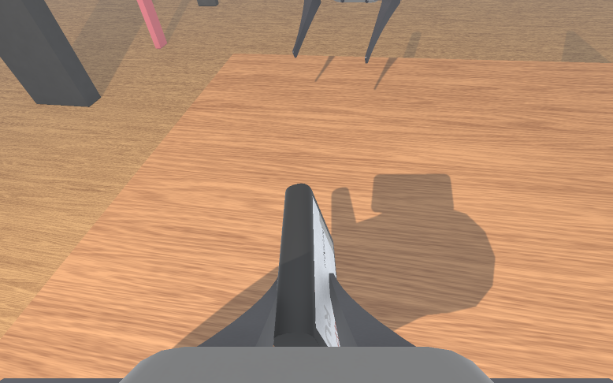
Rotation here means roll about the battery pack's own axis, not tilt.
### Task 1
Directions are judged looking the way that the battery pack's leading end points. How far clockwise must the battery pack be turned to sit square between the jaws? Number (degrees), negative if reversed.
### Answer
19
